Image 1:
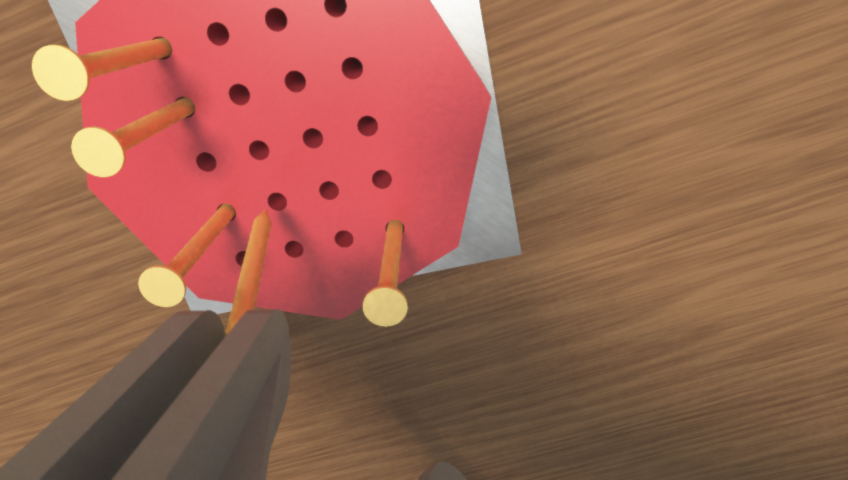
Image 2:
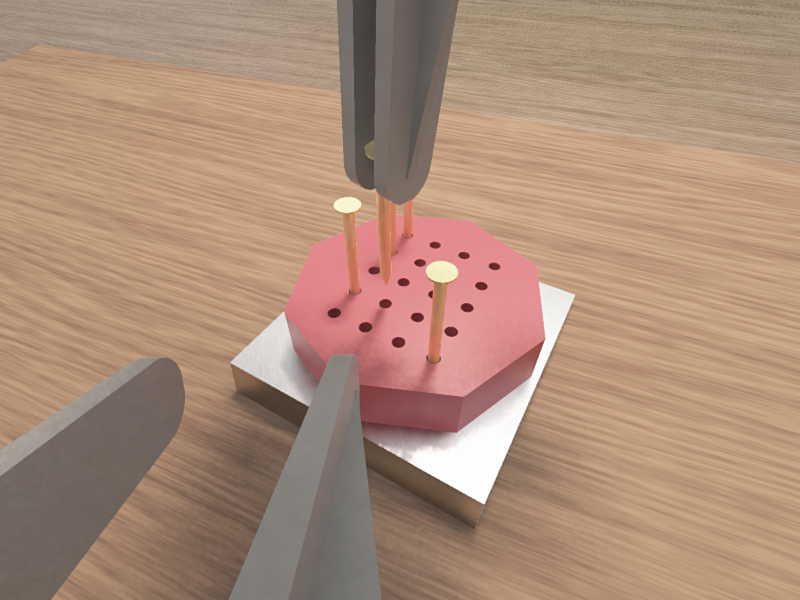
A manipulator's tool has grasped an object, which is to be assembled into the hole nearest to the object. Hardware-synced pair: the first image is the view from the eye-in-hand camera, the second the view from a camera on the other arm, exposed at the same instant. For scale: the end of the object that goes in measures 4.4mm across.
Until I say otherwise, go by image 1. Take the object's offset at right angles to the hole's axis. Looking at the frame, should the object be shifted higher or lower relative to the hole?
Lower
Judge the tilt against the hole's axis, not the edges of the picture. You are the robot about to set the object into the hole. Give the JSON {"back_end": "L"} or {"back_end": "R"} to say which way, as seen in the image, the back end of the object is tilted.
{"back_end": "R"}
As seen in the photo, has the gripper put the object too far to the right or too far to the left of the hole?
It has put it too far to the left.
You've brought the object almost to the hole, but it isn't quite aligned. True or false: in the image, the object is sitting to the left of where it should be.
True
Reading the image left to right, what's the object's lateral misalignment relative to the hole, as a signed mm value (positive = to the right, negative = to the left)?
-1 mm
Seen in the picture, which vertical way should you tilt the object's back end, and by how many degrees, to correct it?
Up, 7.9°
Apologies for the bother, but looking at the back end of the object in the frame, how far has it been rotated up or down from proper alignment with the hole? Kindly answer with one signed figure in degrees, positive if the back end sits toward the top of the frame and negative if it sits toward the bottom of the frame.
-7.9°
